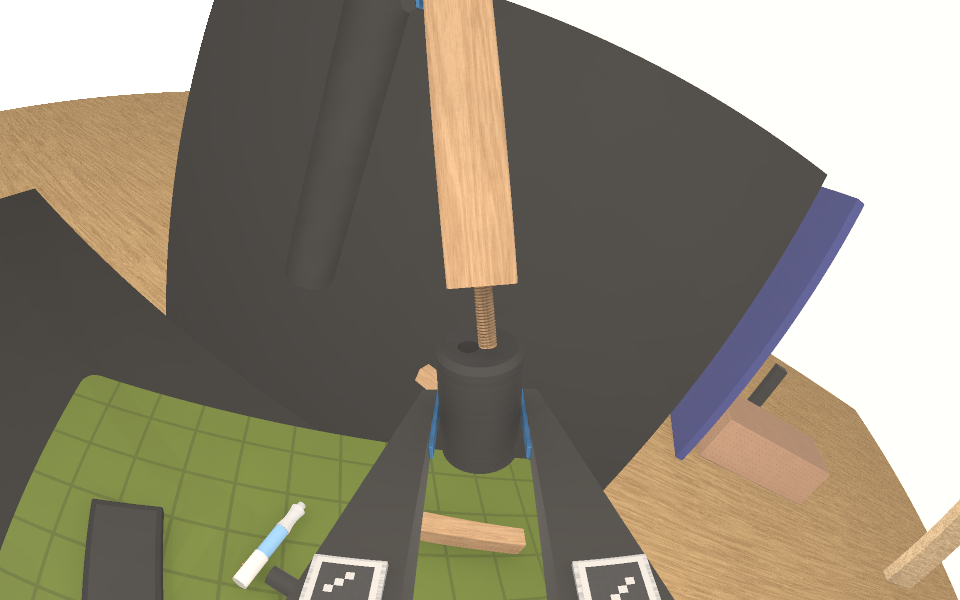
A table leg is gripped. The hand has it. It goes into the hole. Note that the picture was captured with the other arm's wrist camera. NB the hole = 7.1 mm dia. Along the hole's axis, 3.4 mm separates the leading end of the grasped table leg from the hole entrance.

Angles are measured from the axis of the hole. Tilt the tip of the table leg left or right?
Left
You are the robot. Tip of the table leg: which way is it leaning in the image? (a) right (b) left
a
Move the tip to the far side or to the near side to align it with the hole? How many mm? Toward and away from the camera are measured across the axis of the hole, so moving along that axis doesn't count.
4.6 mm to the far side
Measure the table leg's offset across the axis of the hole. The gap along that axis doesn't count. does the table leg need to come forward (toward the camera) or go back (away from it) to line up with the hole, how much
back, 4.6 mm
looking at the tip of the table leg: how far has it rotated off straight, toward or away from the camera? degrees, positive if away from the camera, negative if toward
-13°
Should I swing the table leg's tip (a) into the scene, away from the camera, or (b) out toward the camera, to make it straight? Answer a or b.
a
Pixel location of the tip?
(487, 345)
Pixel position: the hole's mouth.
(468, 346)
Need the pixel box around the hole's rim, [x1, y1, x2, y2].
[457, 341, 479, 352]
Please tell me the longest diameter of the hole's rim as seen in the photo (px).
22
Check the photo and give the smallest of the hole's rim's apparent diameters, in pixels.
12
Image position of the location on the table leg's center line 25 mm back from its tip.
(481, 267)
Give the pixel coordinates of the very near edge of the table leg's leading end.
(487, 349)
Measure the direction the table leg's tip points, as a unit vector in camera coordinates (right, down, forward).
[0.08, 0.97, 0.25]
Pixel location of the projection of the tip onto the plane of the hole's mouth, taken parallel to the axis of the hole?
(487, 354)
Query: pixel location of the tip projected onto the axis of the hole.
(468, 338)
